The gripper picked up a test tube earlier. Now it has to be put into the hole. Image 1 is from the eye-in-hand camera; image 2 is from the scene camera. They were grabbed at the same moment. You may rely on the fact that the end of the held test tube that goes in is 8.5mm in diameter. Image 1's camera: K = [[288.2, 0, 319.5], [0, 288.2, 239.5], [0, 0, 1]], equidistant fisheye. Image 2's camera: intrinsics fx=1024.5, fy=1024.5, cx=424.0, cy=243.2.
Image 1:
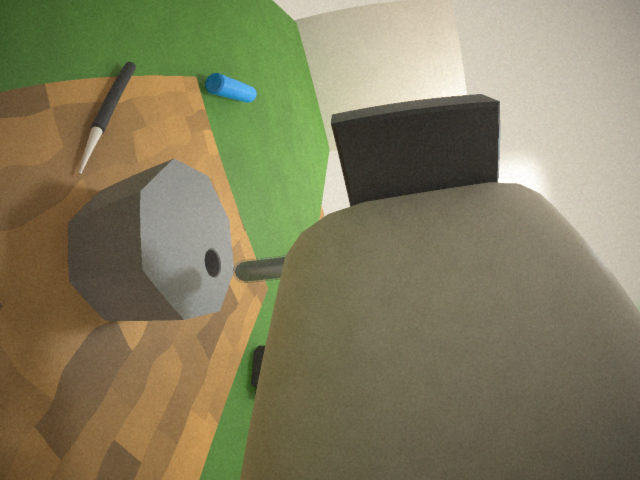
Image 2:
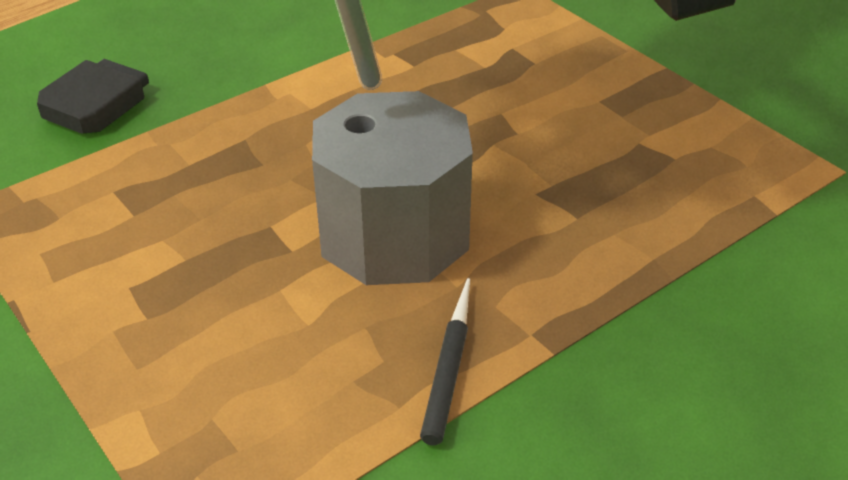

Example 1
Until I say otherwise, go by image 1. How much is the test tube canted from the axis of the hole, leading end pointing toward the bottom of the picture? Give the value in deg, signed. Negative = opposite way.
-2
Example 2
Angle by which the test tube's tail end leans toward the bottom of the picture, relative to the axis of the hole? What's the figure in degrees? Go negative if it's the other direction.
+2
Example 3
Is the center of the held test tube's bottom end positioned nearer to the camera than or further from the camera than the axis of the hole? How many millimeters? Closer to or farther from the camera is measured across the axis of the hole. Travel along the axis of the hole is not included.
nearer, 5.8 mm
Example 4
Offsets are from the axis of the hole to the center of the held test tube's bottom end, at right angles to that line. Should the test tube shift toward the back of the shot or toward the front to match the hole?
Toward the back
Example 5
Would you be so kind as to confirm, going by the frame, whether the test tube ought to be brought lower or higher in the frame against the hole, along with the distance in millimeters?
Higher, 4.7 mm
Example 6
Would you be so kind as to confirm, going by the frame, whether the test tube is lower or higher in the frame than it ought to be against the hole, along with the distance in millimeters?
Lower, 4.7 mm
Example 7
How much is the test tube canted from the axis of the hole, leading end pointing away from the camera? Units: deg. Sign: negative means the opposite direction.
-12
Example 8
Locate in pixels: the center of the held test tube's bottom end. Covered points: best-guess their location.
(233,272)
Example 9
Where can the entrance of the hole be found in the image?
(213,263)
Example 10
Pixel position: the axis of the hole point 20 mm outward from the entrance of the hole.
(257,256)
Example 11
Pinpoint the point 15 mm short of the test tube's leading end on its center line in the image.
(273,268)
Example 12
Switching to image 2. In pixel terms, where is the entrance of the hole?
(360,123)
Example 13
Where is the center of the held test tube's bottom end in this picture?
(373,87)
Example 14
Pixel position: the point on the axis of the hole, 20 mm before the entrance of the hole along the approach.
(357,77)
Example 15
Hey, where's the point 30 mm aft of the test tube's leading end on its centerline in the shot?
(352,15)
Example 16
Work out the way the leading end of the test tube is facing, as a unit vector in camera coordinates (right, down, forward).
[0.21, 0.73, 0.66]
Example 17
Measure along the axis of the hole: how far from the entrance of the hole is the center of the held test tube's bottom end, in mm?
11.9 mm
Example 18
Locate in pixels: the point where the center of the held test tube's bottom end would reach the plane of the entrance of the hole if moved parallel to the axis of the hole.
(374,114)
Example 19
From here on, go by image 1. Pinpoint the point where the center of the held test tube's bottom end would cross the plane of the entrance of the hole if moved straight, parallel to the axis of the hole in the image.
(207,276)
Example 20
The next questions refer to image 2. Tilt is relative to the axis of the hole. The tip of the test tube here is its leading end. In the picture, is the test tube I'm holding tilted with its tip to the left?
No
